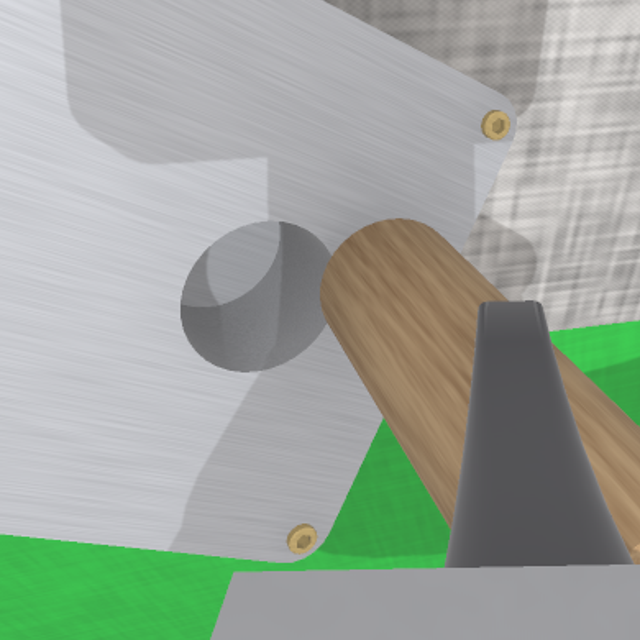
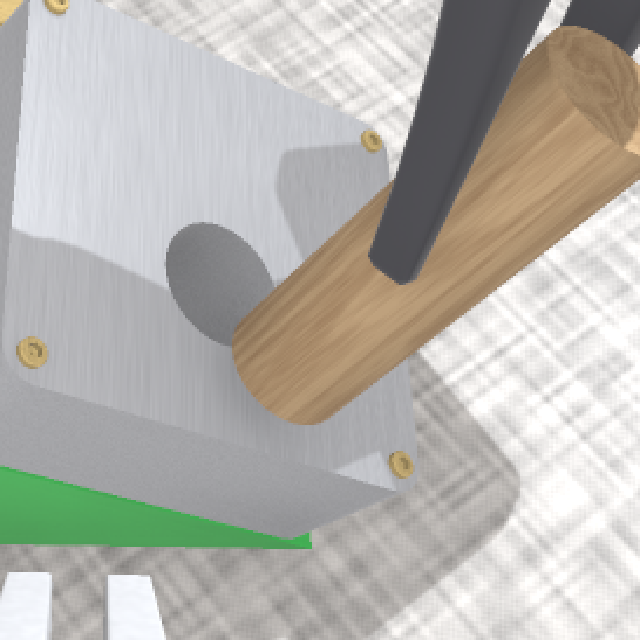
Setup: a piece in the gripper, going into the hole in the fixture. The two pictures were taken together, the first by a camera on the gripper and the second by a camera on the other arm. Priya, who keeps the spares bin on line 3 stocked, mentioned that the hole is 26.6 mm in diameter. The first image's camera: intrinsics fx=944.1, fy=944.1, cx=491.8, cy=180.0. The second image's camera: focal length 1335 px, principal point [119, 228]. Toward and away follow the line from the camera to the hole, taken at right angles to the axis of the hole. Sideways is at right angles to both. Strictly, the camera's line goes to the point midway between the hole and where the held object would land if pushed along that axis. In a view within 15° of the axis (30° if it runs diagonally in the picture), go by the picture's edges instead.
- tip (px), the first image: [390, 285]
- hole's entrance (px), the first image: [262, 297]
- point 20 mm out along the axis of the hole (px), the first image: [307, 347]
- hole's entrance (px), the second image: [222, 283]
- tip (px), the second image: [287, 366]
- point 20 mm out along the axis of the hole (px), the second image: [287, 239]
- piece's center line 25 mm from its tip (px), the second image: [368, 297]
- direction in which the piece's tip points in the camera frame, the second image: [-0.48, 0.55, 0.69]
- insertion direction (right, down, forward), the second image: [-0.54, 0.44, 0.72]
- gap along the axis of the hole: 6.5 mm
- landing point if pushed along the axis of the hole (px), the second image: [265, 378]
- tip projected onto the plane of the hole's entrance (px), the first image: [374, 272]

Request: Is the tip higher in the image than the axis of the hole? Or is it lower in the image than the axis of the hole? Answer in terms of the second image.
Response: lower

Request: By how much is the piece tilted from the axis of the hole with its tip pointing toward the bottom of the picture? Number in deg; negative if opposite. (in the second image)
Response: 8

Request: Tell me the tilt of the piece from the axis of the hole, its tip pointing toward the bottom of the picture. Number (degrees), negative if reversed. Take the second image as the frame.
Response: 8

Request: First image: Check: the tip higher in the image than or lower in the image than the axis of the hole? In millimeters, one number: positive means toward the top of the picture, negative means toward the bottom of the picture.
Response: 15.8

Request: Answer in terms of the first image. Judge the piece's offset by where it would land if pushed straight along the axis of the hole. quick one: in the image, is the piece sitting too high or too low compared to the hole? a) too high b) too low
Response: a
